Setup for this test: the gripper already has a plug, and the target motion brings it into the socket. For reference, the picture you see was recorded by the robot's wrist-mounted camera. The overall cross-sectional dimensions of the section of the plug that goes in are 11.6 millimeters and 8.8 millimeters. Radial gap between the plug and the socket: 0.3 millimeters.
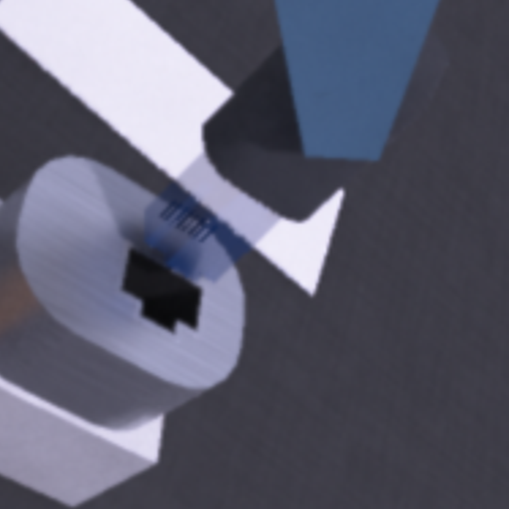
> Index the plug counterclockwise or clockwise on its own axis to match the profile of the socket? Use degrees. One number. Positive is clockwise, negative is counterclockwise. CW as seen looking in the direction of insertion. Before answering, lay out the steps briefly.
Across its leading end, its midline runs from [143, 226] to [211, 267]
Matched to the socket, that would run from [143, 226] to [211, 267]
So it's rolled about 0°
Answer: 0
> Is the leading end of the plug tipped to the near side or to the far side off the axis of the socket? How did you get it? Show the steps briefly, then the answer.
If it were straight, the plug would be seen about 48° from end-on
It's seen about 61° from end-on
Its rear end leans 61 - 48 = 13° to the far side, so its leading end points to the near side
Answer: Near side
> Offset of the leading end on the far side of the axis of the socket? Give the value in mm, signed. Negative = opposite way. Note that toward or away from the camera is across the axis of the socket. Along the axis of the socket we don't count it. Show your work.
Leading end at [177, 247], socket at [163, 289]
Gap along the axis ≈ 1.9 mm
Pushed straight in, it lands at [169, 253]
Its miss has a component of 25.9 px to the far side
Scale that way ≈ 5.18 px/mm
Offset = 25.9 / 5.18 = 5.0 mm
Answer: 5.0
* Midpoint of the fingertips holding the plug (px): [344, 96]
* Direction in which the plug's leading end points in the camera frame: [-0.68, 0.67, 0.31]
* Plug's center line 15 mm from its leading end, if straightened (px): [250, 193]
